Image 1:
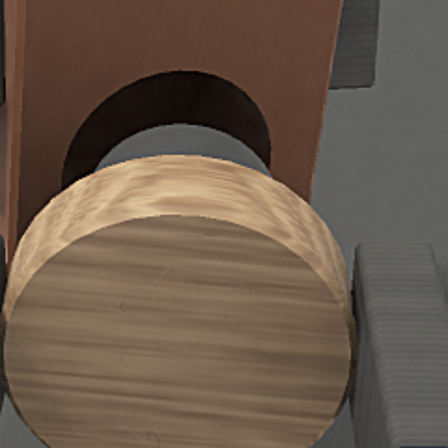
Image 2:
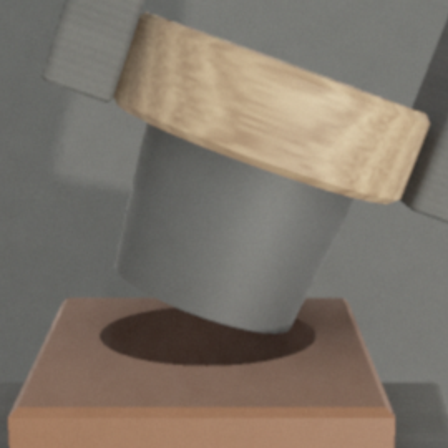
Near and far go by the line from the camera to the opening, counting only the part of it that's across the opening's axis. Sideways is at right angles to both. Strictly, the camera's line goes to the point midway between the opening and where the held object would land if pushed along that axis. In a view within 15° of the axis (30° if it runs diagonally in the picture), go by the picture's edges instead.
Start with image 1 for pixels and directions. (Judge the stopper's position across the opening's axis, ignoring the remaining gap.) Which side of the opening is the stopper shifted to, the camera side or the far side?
The far side, 4 mm.
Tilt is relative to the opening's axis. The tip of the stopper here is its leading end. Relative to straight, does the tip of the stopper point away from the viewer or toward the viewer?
away
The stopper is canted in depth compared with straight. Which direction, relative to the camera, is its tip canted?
Away from the camera
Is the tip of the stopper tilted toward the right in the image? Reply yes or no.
yes
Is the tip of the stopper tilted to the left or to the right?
The tip is tilted to the right.
